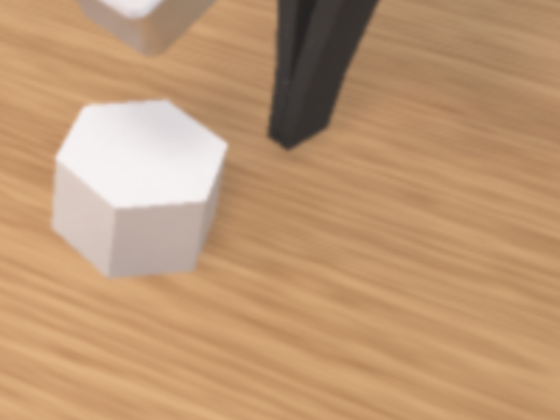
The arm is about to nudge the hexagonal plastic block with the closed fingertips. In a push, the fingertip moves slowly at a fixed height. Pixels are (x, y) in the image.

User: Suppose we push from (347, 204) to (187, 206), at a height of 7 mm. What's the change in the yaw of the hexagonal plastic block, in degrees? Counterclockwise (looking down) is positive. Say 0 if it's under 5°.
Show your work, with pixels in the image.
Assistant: In the image, it goes mostly left.
The center of mass is at (137, 186). Projected to the push's height, it's at (135, 207).
The push's line passes through the center of mass.
Pushing left, through the center of mass, slides it with almost no turn.
Answer: 0
